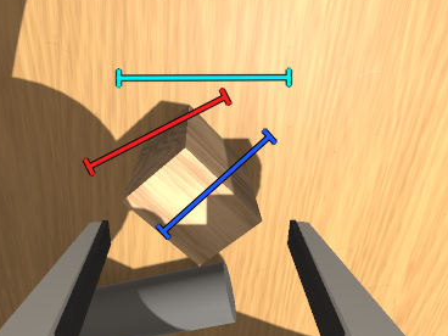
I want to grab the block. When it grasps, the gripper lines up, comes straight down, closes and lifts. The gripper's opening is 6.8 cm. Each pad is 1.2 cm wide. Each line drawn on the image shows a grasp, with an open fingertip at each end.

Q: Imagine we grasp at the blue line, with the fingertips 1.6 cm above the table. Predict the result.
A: It's held firmly, and lifts cleanly.
